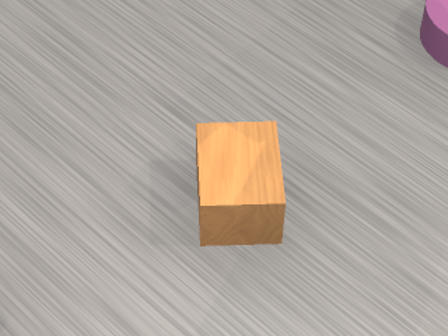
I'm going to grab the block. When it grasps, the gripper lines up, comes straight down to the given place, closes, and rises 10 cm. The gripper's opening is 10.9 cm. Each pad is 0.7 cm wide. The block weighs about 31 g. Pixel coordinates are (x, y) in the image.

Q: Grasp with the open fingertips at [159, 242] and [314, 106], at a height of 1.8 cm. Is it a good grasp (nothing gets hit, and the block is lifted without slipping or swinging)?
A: Yes
